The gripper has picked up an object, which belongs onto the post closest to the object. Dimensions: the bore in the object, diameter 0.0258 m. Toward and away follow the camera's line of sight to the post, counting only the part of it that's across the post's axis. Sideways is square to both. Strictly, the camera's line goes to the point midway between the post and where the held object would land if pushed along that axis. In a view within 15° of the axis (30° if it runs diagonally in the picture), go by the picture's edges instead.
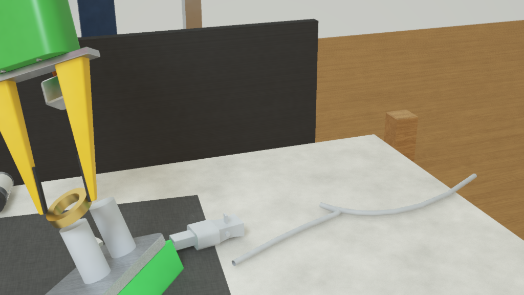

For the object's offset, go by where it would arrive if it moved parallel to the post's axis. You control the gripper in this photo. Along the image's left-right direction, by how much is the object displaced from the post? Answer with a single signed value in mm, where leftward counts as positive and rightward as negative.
-5 mm
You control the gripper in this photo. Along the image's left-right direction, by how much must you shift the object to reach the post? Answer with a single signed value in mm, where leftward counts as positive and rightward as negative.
+5 mm
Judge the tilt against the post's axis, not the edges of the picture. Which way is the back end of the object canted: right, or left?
It's canted left.
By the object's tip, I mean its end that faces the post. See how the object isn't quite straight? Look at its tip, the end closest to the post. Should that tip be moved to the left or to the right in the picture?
Left
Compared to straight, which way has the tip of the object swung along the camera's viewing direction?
Away from the camera
